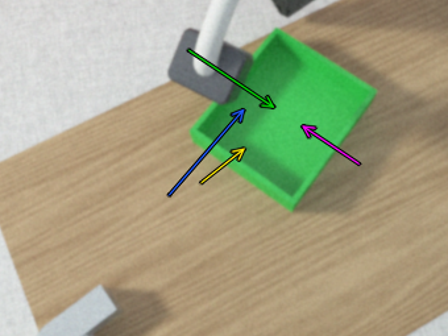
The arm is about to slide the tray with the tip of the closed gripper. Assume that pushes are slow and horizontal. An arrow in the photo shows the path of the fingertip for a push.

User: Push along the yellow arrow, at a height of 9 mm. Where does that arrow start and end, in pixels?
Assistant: From (201, 182) to (243, 149)

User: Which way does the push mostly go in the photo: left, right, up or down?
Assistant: right

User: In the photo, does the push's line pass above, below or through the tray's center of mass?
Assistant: Through it

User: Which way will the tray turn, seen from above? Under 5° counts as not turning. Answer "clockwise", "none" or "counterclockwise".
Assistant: none
